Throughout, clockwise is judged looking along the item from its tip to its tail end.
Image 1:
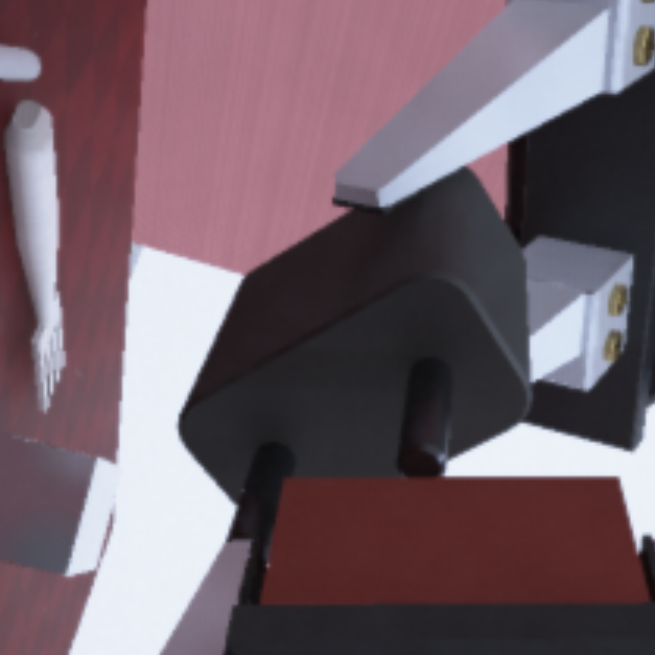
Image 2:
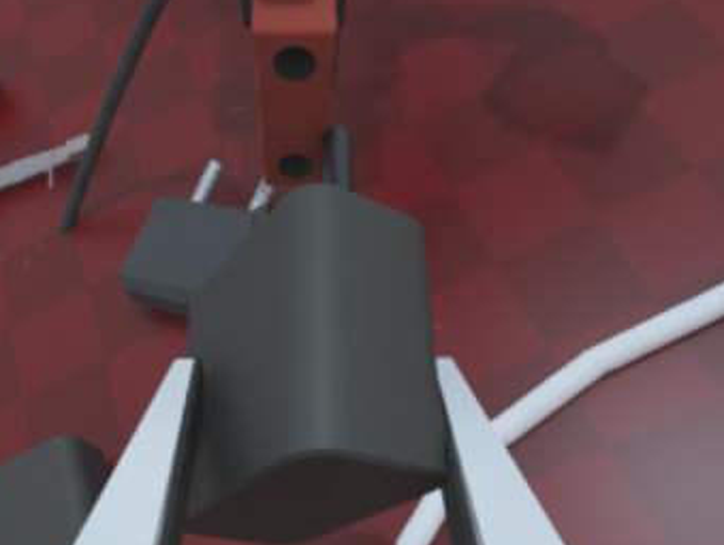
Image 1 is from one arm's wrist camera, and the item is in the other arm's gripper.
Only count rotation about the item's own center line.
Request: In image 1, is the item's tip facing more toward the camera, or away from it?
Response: Toward
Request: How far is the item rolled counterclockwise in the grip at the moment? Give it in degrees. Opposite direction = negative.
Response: 32
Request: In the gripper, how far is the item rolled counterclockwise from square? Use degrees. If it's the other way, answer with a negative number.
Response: 32
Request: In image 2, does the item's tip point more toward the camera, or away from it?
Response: Away
